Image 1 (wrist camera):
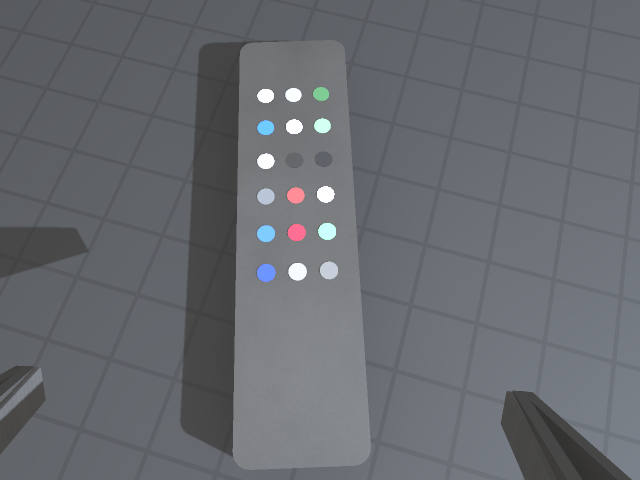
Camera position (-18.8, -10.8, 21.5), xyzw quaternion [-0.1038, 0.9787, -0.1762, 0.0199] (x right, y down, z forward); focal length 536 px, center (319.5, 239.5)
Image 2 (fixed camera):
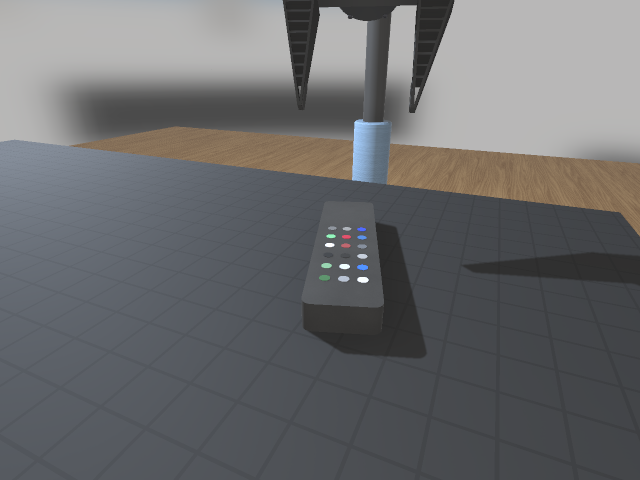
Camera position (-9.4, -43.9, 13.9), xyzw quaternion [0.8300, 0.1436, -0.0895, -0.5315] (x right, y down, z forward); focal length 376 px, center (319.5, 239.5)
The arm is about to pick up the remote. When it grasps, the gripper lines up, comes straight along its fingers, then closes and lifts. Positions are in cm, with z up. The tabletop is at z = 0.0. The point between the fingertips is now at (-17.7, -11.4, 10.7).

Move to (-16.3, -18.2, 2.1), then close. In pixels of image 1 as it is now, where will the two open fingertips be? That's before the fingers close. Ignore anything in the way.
(184, 223) and (412, 234)

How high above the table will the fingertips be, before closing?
2.1 cm

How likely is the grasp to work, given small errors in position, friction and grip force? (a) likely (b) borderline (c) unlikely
b

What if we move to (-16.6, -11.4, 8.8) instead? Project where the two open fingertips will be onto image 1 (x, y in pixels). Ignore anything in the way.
(38, 380) and (427, 401)

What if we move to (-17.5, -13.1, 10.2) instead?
(77, 303) and (492, 323)

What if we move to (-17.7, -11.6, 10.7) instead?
(46, 376) and (503, 399)

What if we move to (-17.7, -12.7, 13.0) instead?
(7, 289) and (555, 315)
